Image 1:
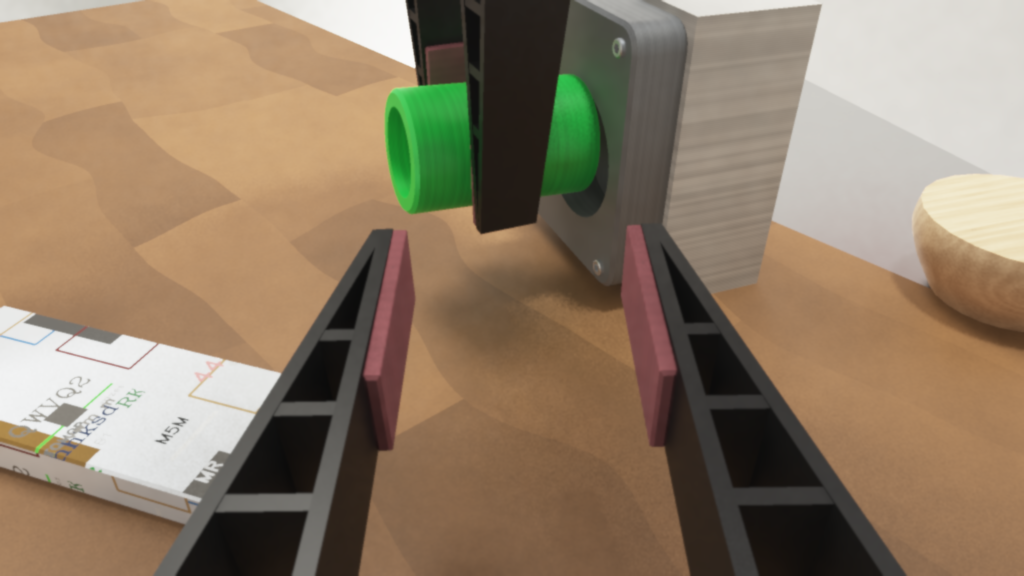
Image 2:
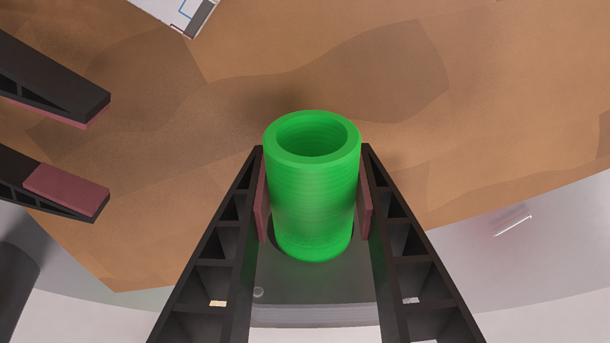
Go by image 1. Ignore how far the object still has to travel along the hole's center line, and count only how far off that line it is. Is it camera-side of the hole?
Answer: Yes.
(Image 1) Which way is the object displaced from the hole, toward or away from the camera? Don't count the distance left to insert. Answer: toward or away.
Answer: toward
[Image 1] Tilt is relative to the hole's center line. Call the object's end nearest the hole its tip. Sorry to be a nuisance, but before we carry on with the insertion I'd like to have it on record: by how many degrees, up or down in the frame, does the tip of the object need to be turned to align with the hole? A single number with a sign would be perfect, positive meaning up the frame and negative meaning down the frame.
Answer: +2°
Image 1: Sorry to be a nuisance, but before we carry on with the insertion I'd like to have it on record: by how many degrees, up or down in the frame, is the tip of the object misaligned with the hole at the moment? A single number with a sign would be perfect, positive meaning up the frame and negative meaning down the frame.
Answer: -2°
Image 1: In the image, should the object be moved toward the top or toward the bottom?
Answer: Bottom
